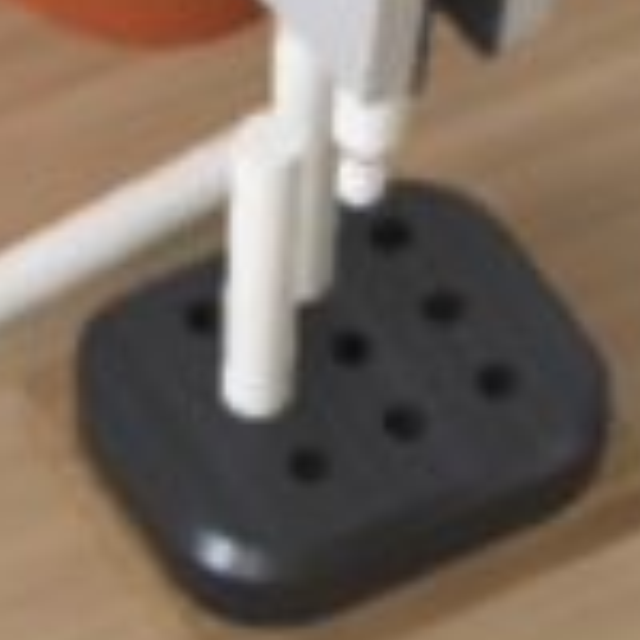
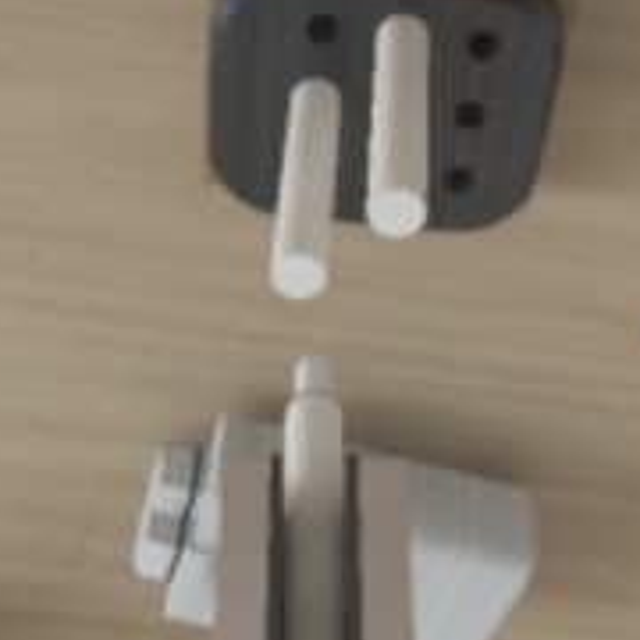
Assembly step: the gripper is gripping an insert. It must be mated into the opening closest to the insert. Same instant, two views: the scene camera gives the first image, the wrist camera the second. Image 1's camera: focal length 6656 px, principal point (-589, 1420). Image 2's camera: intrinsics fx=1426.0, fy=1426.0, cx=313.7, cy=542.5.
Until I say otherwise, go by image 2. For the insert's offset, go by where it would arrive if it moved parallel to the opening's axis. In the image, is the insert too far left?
No

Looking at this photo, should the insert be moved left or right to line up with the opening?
It should be moved left.

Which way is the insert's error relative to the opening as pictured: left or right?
Right

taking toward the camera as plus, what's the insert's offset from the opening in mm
-1 mm

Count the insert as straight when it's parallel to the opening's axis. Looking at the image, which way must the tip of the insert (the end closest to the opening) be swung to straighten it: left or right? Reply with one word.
right

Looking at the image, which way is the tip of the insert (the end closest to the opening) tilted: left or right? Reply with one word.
left
